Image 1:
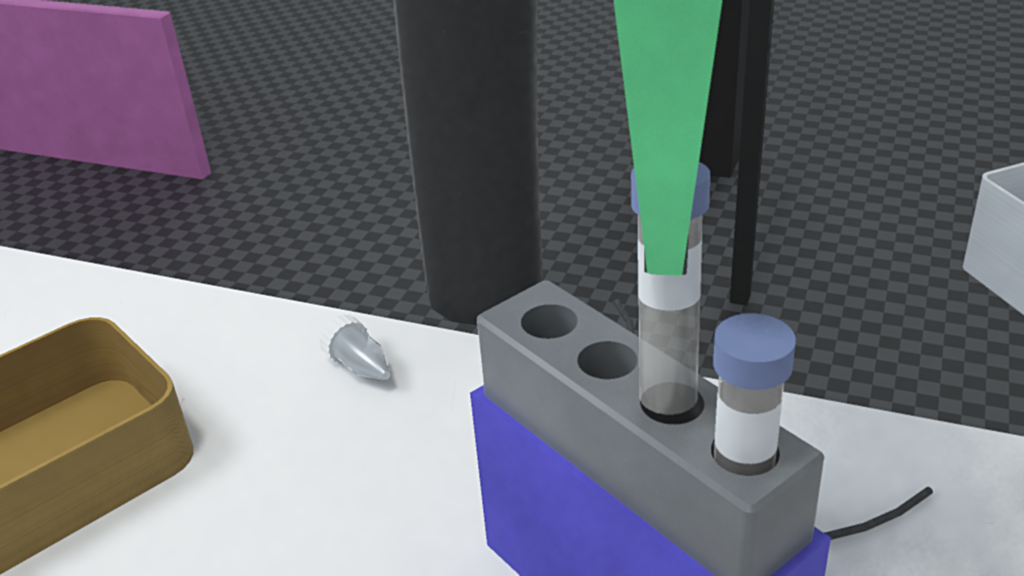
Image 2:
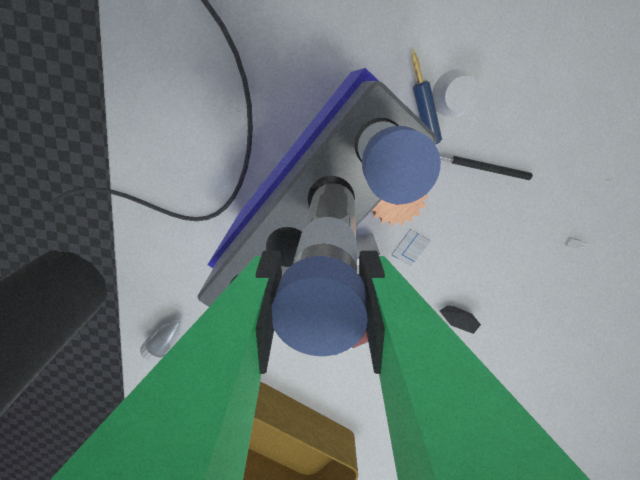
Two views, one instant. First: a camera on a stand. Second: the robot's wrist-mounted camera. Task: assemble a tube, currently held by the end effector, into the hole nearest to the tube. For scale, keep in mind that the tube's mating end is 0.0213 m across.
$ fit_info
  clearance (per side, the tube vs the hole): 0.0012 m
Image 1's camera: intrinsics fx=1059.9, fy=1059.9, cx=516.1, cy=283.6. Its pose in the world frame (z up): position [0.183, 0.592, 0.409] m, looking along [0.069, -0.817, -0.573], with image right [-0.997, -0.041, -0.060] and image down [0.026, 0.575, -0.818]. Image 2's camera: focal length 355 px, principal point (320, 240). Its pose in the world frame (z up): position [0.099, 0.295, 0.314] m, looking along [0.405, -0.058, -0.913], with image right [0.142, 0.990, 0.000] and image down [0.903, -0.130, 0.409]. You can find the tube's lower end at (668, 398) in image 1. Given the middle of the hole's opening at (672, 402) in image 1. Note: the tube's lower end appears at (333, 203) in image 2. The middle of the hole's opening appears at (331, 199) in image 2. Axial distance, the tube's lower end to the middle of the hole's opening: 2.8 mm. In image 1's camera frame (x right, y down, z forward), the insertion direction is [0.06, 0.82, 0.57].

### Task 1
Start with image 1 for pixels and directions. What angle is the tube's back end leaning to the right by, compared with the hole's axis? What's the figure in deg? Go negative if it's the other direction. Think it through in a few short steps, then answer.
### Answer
Tip at (668, 398)
30 mm back along its center line: (668, 330)
If it were straight, that would be at (670, 334)
The difference has a component of 1.3 px to the left
At about 2.85 px/mm, that's 1.3 / 2.85 = 0.5 mm
Its back end leans asin(0.5 / 30) = 1° that way, so its tip points to the right
Answer: -1

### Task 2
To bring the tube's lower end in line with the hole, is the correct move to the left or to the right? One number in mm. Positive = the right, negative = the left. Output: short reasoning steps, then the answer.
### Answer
Tip at (668, 398), hole at (672, 402)
Gap along the axis ≈ 2.8 mm
Pushed straight in, it lands at (668, 404)
Its miss has a component of 4.0 px to the left
Scale that way ≈ 2.72 px/mm
Offset = 4.0 / 2.72 = 1.5 mm
Answer: 1.5

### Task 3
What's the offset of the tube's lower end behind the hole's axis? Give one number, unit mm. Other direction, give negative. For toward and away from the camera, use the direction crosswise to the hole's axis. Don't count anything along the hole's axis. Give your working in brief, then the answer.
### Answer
Image 1: tip at (668, 398), hole at (672, 402)
Image 2: tip at (333, 203), hole at (331, 199)
Let g be the gap along the axis, d the offset away from image 1's camera, and s the offset to the right in image 1
s ≈ -1.5 mm
In image 1 it looks 1.5 mm out along the axis: 0.75 g + 0.66 d = 1.5
In image 2 it looks 0.8 mm across the axis (right is positive): -1.0 d + 0.06 s = 0.8
Solving: g = 2.8 mm, d = -0.9 mm
Answer: -0.9

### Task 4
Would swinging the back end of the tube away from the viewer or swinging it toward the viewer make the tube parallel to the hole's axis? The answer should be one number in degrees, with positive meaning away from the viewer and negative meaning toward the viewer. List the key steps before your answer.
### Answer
If it were straight, the tube would be seen about 49° from end-on
It's seen about 53° from end-on
Its back end leans 53 - 49 = 4° away from the viewer, so its tip points toward the viewer
Answer: -4
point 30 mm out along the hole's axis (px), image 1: (674, 339)
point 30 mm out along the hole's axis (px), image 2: (333, 220)
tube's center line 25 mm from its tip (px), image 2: (330, 222)
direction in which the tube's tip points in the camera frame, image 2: [0.08, -0.42, 0.90]
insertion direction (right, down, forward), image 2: [0.00, -0.41, 0.91]
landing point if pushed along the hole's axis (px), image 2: (333, 201)
